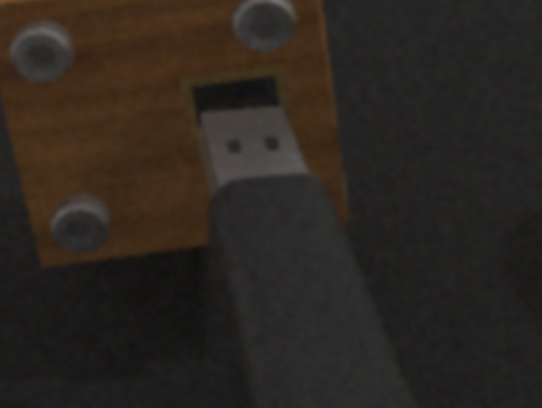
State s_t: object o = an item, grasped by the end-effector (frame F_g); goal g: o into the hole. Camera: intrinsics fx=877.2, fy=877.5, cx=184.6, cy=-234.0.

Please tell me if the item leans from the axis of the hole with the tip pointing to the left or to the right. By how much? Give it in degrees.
left, 7 degrees
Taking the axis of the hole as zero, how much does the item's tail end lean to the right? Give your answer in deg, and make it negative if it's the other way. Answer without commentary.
7
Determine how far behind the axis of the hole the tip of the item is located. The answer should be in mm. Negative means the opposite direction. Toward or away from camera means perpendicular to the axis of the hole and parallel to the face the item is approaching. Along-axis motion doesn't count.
-0.1
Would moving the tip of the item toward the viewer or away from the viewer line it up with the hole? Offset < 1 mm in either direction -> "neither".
neither
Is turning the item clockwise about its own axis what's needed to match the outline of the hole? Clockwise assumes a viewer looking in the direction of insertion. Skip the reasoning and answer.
no
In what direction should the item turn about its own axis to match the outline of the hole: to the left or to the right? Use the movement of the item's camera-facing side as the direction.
left
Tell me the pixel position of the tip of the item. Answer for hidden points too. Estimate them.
[240, 140]
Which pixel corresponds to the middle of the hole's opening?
[238, 114]
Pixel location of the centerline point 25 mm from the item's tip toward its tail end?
[306, 362]
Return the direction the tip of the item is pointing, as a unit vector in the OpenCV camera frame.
[-0.12, -0.22, 0.97]
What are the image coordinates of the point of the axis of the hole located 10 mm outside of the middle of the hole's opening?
[244, 182]
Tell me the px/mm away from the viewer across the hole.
8.4
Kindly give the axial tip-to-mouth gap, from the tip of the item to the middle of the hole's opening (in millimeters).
4.3 mm
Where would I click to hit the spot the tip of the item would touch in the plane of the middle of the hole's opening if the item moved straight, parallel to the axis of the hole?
[238, 113]
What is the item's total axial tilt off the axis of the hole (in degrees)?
7 degrees
